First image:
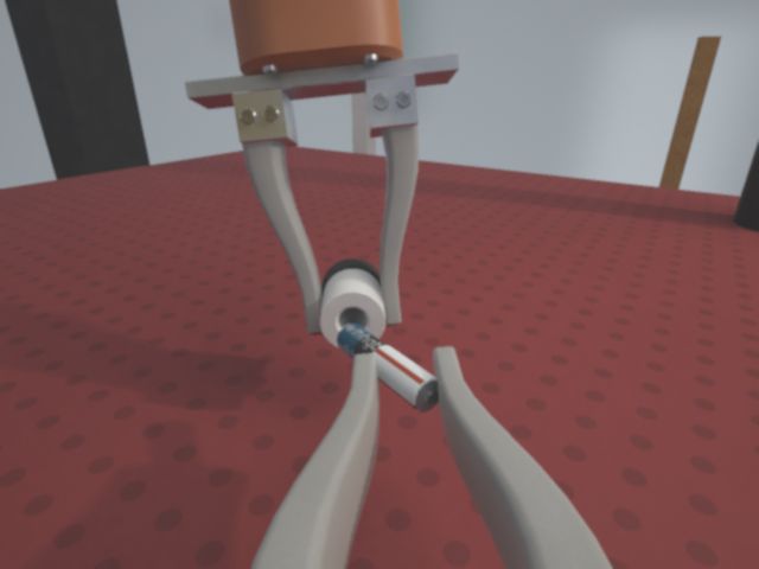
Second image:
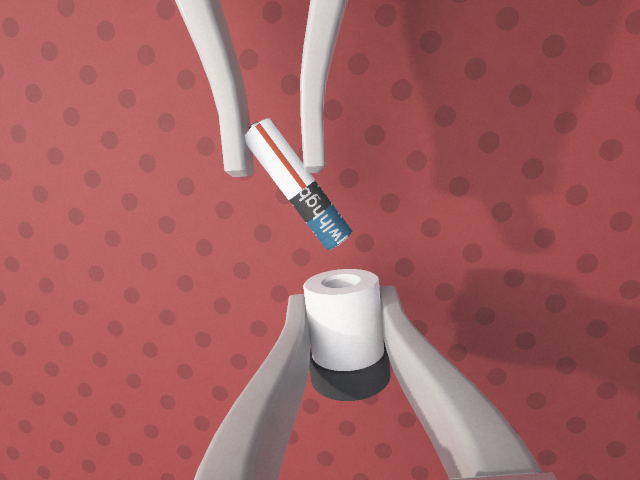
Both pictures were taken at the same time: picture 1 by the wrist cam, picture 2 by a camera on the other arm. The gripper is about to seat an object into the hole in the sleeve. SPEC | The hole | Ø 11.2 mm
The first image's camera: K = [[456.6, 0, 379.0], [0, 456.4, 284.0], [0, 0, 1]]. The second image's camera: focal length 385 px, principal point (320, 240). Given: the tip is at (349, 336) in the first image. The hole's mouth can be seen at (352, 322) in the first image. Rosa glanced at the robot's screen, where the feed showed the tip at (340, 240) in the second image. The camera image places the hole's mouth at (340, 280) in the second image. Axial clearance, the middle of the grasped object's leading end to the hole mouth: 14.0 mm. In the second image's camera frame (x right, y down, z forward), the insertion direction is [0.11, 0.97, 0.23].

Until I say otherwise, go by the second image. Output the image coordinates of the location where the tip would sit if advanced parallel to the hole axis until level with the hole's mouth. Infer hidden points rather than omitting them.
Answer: (344, 281)
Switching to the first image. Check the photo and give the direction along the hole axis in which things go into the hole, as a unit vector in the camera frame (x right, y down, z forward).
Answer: [-0.05, -0.35, 0.93]
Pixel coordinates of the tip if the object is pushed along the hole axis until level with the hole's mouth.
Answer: (349, 319)
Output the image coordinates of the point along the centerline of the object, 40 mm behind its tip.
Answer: (420, 389)
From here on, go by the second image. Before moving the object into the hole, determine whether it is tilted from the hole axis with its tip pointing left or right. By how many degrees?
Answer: Right, 31 deg
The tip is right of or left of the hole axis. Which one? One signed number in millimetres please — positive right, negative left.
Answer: 1
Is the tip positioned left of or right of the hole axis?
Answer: Right
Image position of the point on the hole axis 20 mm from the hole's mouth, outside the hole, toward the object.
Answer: (334, 222)
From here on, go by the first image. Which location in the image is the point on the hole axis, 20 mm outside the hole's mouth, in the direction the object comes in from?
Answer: (352, 347)
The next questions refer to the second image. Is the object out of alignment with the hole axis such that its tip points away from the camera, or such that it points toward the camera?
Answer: Toward
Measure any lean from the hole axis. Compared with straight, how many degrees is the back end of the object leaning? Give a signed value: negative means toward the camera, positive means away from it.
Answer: +2°
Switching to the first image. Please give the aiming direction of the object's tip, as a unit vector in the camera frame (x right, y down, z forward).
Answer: [-0.55, -0.28, 0.78]
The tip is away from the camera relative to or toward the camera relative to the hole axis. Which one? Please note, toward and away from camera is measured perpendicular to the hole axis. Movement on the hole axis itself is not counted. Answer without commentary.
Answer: Toward
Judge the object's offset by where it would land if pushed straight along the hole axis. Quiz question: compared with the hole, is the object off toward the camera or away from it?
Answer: Toward it
